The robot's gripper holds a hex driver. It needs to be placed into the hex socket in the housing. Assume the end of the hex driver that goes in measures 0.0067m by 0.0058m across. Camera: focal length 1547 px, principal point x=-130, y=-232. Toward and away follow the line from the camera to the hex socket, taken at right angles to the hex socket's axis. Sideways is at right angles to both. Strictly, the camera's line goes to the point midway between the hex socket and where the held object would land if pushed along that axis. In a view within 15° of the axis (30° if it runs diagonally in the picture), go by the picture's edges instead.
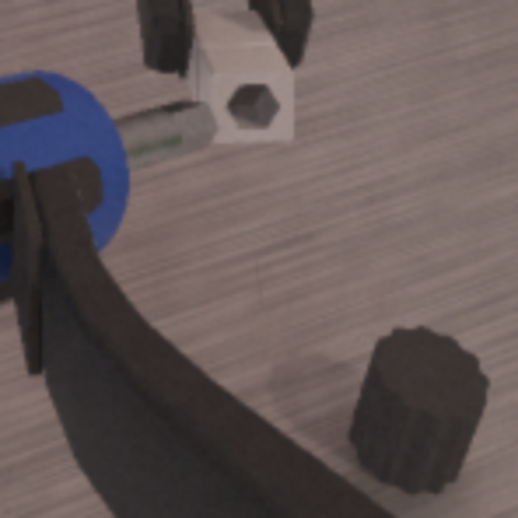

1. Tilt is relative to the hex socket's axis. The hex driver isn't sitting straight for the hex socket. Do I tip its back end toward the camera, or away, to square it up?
Away
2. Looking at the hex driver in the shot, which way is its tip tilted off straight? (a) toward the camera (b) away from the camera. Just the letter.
b
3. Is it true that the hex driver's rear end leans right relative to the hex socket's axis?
No
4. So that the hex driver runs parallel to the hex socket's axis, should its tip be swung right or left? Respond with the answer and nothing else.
Left
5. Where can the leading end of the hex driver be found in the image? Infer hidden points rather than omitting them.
x=197, y=123
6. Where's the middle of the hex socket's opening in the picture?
x=252, y=107
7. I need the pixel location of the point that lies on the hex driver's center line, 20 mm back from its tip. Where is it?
x=114, y=147
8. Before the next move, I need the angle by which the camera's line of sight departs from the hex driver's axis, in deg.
31
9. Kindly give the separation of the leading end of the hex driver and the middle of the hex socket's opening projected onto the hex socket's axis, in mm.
4.2
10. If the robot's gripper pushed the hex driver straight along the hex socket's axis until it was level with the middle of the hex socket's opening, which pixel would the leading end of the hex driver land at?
x=192, y=109
